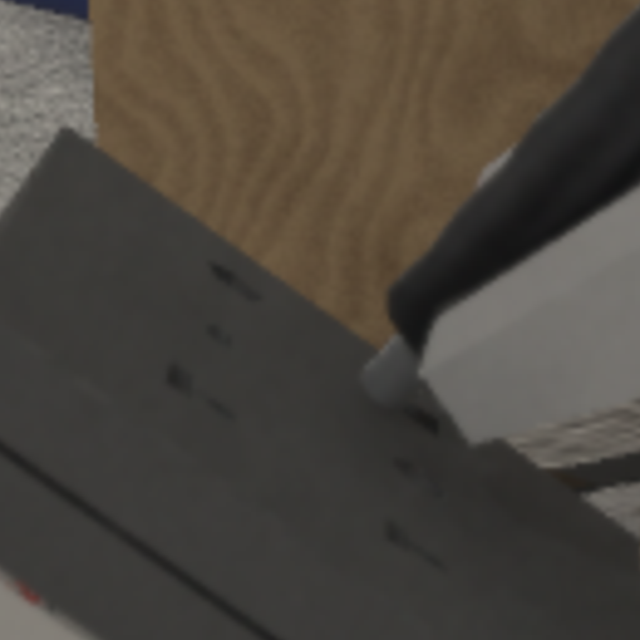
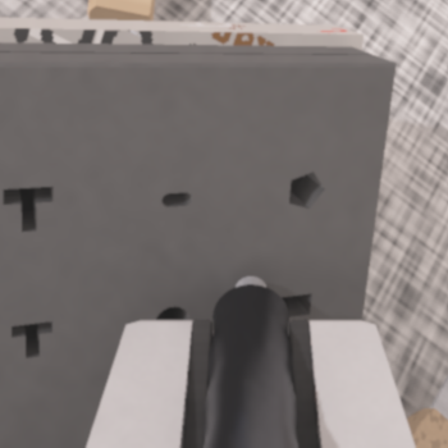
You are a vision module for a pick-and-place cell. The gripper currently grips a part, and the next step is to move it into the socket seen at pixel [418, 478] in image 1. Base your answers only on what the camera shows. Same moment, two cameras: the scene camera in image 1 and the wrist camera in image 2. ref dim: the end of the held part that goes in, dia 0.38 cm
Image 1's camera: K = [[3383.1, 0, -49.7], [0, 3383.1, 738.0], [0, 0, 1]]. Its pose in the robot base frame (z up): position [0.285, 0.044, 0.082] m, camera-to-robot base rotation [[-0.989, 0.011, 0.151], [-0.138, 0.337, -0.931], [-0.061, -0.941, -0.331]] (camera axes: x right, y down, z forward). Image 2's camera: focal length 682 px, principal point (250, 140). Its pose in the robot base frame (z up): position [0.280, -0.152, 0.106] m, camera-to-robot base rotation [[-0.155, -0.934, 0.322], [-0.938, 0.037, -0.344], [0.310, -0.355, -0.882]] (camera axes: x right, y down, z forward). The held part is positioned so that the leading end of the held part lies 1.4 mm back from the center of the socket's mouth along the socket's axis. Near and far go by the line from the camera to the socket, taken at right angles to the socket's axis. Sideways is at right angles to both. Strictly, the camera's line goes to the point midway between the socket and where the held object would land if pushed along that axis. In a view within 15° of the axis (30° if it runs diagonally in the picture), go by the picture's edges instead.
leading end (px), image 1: (384, 389)
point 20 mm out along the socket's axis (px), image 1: (612, 231)
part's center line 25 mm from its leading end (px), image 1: (616, 132)
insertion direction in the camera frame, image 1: [-0.56, 0.75, 0.35]
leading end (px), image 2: (250, 289)
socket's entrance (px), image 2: (172, 322)
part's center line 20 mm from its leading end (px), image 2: (250, 399)
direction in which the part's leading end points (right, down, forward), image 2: [0.00, -0.31, 0.95]
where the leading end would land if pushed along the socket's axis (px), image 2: (246, 283)
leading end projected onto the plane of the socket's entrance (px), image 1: (371, 406)
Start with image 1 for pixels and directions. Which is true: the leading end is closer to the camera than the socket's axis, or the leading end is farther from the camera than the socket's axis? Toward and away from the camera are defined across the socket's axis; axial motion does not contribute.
farther
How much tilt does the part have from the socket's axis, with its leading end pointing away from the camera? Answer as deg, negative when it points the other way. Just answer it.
19
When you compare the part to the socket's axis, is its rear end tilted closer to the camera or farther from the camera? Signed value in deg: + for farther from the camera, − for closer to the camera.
-19
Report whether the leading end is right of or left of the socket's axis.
left
